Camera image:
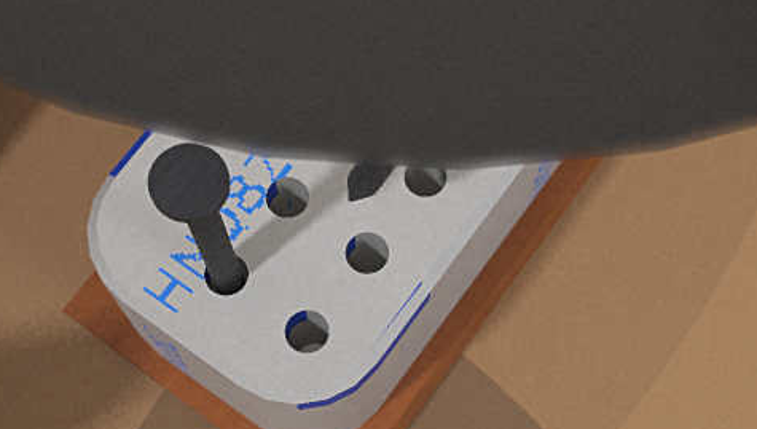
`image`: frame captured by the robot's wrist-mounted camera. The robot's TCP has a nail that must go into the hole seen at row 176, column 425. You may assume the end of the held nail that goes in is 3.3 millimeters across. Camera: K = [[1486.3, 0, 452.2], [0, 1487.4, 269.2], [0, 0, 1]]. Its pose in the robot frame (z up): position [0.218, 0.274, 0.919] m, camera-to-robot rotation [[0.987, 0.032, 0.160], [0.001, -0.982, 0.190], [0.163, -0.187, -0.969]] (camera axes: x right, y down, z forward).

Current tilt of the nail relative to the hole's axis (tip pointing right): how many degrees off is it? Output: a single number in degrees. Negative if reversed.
-17
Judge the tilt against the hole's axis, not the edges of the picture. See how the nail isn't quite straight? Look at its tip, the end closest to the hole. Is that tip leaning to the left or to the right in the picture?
Left
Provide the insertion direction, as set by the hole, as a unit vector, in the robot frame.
[0.13, -0.09, -0.99]
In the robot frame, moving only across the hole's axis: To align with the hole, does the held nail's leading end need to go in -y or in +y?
+y
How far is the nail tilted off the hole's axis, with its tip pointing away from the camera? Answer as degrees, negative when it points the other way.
-3
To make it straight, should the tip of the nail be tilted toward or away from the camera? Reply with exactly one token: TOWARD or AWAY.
AWAY
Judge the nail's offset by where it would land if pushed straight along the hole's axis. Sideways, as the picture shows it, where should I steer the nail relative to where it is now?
Further right
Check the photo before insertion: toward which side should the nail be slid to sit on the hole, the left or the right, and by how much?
The right, 8.0 mm
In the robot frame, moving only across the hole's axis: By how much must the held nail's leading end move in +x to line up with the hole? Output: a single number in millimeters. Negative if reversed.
+7.8
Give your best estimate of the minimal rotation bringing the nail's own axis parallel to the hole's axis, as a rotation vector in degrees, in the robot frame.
[3, -17, 2]
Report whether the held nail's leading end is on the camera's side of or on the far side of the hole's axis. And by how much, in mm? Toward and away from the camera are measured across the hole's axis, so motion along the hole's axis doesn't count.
Camera's side, 7.0 mm
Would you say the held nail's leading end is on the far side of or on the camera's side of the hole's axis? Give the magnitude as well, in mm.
Camera's side, 7.0 mm
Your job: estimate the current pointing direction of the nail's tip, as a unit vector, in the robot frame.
[-0.16, -0.14, -0.98]
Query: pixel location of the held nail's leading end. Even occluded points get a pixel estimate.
[350, 199]
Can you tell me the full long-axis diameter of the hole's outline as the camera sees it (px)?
43 px
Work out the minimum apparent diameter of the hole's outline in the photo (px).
40 px
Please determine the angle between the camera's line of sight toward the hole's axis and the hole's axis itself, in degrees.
20 deg
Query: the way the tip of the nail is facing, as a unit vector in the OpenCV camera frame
[-0.32, 0.32, 0.89]
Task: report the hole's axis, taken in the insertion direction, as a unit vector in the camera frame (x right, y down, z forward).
[-0.03, 0.28, 0.96]
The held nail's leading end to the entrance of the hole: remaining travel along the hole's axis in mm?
12.8 mm
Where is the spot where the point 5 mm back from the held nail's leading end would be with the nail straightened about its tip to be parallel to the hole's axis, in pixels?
[349, 183]
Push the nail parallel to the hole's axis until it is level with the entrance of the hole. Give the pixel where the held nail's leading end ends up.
[354, 237]
